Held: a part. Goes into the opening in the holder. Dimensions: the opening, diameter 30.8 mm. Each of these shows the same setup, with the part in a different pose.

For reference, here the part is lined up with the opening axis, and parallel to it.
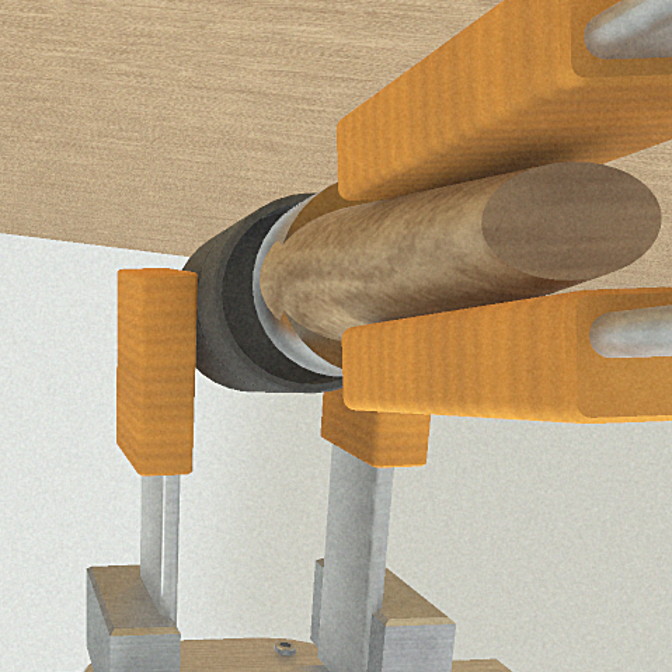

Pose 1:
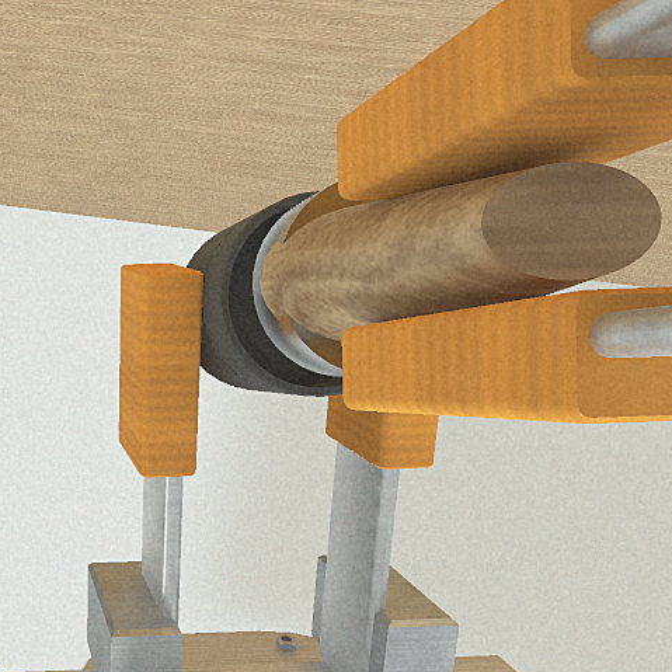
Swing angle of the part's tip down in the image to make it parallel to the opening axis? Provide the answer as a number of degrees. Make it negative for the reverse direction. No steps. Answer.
-2.0

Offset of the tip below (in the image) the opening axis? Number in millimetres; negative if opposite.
-0.9

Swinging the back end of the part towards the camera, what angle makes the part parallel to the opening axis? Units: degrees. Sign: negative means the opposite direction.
+0.4

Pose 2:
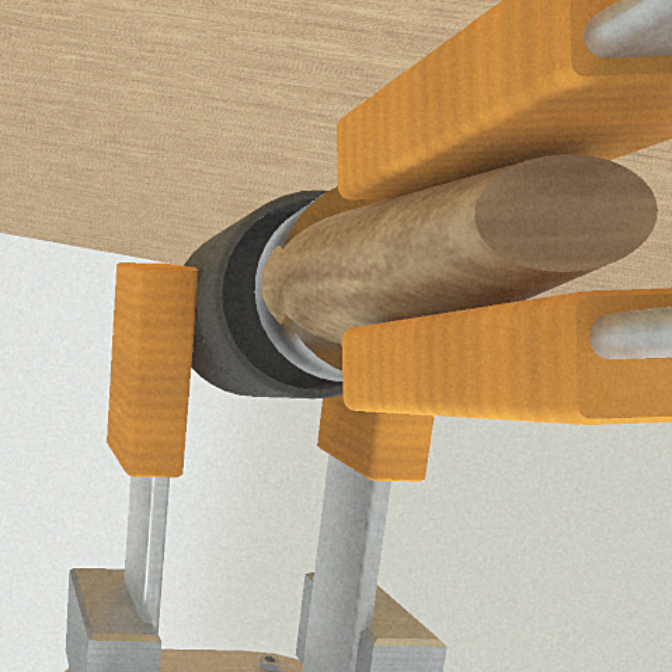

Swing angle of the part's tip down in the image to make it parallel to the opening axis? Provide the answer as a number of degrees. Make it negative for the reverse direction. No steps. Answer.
-2.3

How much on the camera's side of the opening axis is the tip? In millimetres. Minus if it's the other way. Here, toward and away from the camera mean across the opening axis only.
-2.0

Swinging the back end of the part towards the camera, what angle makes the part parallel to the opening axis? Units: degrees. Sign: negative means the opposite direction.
-0.7

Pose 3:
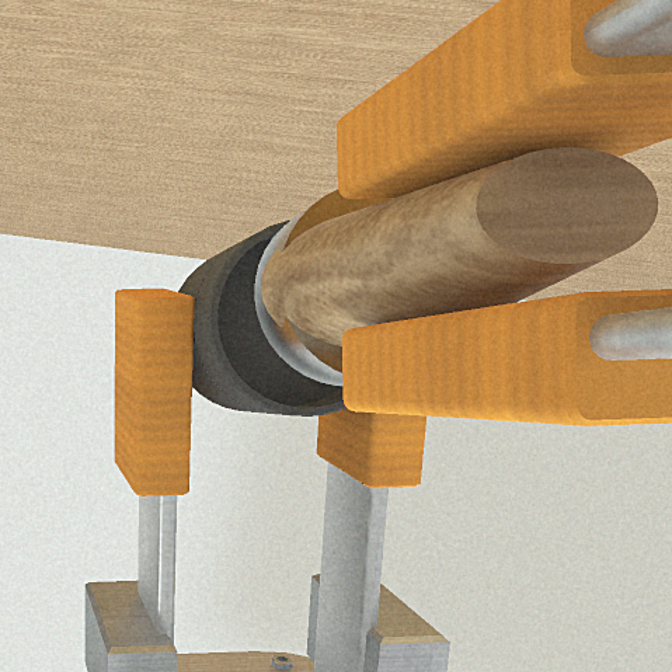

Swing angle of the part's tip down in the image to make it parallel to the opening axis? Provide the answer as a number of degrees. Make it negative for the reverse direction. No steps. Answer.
-4.0

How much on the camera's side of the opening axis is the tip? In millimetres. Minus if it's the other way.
-1.1

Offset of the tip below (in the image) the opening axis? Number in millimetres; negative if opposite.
-2.2

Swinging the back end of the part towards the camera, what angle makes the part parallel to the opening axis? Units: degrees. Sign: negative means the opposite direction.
-0.1
